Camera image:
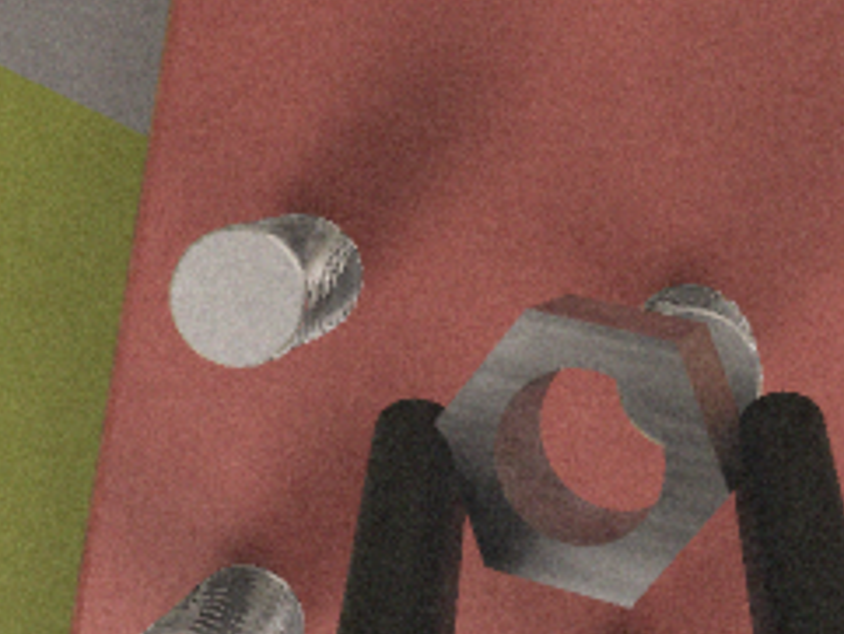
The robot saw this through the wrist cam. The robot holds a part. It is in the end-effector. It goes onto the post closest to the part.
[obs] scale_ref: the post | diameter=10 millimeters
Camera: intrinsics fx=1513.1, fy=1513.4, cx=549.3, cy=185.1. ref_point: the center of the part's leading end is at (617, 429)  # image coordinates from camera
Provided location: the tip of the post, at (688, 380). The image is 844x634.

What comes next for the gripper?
Swing the part's tail end 13 degrees right, pivoting on its leading end. Shift the part 4.5 mm right and 2.7 mm up in the image. Then slide it straight on.
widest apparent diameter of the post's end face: 146 px
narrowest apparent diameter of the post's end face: 143 px
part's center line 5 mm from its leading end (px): (595, 445)
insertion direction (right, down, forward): [0.09, -0.03, 1.00]
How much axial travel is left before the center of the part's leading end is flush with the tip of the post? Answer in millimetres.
Unclear from nearly end-on: probably 0 to 10 mm. A look from the side would help.
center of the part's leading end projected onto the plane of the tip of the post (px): (620, 420)
